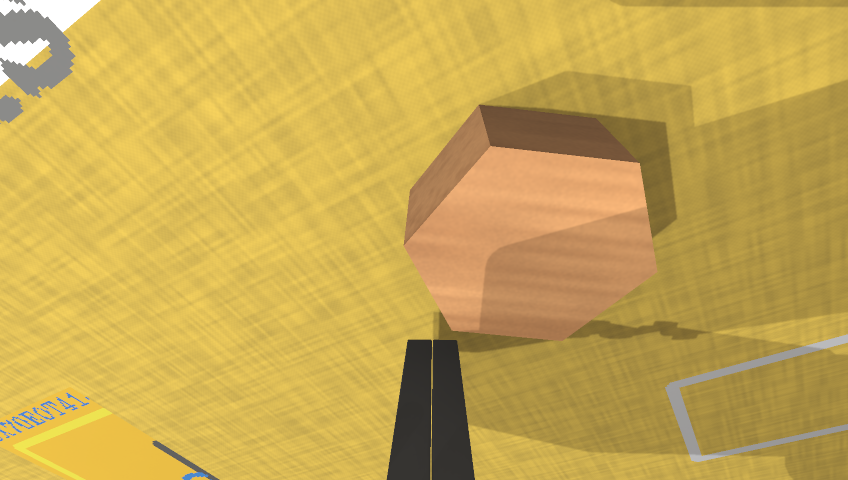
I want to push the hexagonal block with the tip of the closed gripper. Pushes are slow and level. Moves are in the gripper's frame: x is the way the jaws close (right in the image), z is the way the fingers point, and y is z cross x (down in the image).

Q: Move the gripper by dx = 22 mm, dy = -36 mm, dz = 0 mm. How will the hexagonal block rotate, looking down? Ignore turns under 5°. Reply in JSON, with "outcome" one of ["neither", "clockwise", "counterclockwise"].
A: {"outcome": "counterclockwise"}

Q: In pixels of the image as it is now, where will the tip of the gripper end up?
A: [549, 244]

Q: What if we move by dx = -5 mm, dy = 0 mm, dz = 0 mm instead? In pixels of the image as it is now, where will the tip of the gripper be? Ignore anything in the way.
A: [411, 365]
